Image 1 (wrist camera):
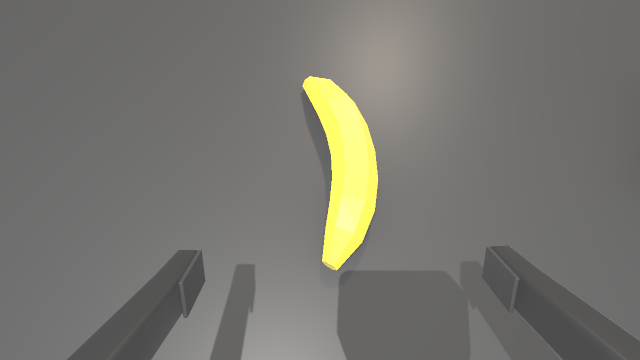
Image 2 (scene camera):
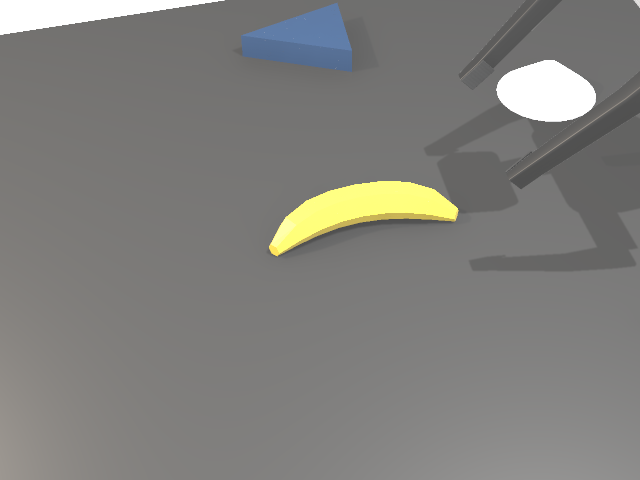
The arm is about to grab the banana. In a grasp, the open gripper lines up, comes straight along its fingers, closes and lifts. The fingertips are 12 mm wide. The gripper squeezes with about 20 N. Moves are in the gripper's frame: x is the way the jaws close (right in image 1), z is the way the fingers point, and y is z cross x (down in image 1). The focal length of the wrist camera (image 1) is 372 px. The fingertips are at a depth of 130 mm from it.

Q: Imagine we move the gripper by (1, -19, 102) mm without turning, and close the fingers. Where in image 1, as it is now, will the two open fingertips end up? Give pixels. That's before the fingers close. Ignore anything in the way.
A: (249, 147) and (414, 145)

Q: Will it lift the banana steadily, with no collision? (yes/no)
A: yes

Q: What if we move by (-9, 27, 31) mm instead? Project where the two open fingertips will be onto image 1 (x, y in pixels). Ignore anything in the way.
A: (208, 281) and (426, 278)

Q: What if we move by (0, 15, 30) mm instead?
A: (226, 258) and (449, 256)

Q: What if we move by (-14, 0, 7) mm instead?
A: (171, 255) and (437, 251)
